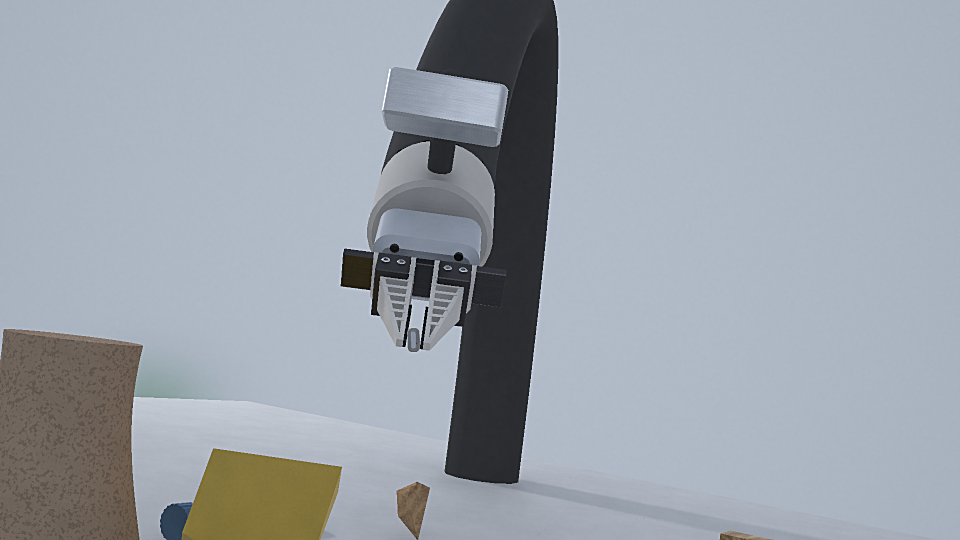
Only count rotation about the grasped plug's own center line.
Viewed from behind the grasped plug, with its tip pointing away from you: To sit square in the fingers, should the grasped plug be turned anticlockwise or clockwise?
anticlockwise
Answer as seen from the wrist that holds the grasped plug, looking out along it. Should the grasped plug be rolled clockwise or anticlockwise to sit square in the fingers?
anticlockwise
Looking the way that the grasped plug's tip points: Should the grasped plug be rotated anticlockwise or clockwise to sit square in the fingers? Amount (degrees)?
10° anticlockwise
